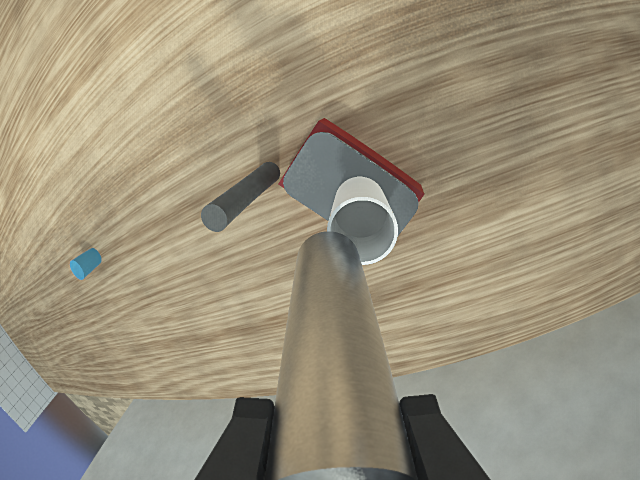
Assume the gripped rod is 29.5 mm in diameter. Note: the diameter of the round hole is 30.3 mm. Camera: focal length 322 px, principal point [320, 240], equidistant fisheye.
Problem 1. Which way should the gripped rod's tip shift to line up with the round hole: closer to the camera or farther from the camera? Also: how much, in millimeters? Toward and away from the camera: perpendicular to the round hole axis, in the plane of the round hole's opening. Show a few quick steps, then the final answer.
Tip at [328, 260], round hole at [362, 231]
Gap along the axis ≈ 4.0 mm
Pushed straight in, it lands at [328, 257]
Its miss has a component of 28.3 px farther from the camera
Scale that way ≈ 1.98 px/mm
Offset = 28.3 / 1.98 = 14.3 mm
Final answer: Closer, 14.3 mm

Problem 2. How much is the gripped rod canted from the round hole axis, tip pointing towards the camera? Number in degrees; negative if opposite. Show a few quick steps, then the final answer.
If it were straight, the gripped rod would be seen about 23° from end-on
It's seen about 24° from end-on
Its rear end leans 24 - 23 = 1° farther from the camera, so its tip points closer to the camera
Final answer: +1

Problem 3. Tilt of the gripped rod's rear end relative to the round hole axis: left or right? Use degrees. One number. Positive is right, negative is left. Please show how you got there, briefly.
Tip at [328, 260]
50 mm back along its center line: [331, 322]
If it were straight, that would be at [316, 319]
The difference has a component of 15.5 px right
At about 3.02 px/mm, that's 15.5 / 3.02 = 5.1 mm
Its rear end leans asin(5.1 / 50) = 6° that way, so its tip points left
Final answer: +6

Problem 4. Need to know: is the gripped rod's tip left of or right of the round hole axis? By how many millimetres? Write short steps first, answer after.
Tip at [328, 260], round hole at [362, 231]
Gap along the axis ≈ 4.0 mm
Pushed straight in, it lands at [328, 257]
Its miss has a component of 31.7 px left
Scale that way ≈ 2.11 px/mm
Offset = 31.7 / 2.11 = 15.0 mm
Final answer: Left, 15.0 mm

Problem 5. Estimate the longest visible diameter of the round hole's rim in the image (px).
64 px

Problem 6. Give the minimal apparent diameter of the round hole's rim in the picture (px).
61 px

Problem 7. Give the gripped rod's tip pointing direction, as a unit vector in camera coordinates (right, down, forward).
[0.00, -0.35, 0.94]

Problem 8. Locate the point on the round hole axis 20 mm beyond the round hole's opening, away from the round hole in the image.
[363, 246]

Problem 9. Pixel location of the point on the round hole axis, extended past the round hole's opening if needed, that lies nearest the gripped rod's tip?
[362, 234]
